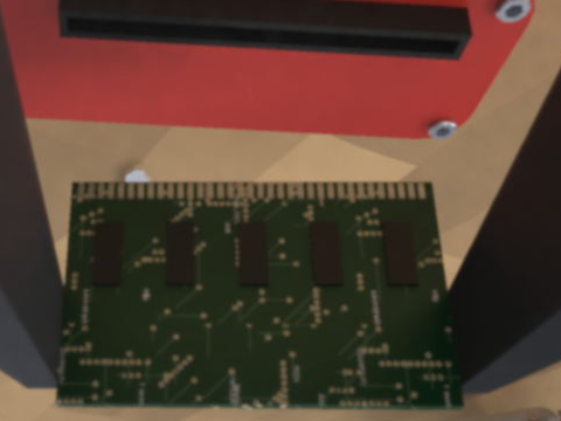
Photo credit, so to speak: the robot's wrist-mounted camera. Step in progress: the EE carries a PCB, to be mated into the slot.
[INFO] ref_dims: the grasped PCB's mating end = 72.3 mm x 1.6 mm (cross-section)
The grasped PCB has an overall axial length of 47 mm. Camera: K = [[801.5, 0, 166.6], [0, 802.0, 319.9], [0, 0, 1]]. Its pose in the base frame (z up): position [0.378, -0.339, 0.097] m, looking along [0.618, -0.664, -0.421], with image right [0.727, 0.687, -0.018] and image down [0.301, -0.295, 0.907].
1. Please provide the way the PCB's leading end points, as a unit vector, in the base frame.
[-0.01, 0.01, -1.00]
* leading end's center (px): (250, 183)
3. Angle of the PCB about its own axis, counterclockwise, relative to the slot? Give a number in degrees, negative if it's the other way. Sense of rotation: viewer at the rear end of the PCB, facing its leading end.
+5
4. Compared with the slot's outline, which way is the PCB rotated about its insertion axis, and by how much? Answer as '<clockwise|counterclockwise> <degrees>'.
counterclockwise 5
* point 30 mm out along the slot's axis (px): (270, 167)
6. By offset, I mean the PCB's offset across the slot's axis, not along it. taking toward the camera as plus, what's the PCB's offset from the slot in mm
-20 mm
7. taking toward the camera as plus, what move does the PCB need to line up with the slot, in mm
+20 mm
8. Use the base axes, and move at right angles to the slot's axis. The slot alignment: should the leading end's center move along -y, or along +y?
+y
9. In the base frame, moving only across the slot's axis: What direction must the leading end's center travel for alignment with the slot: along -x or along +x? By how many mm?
-x, 13 mm
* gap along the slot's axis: 19 mm
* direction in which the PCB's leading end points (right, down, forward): [0.01, -0.91, 0.41]
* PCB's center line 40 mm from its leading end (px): (256, 368)
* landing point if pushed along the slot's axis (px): (248, 108)
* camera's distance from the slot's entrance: 16.2 cm
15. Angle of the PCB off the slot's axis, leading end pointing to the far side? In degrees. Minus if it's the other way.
-1
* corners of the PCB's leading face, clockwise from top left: (79, 181), (424, 181), (422, 186), (80, 185)
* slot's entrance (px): (264, 36)
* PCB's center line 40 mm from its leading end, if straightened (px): (256, 367)
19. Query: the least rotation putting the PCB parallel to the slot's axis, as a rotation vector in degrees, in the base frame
[0, -1, 0]
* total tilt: 1°
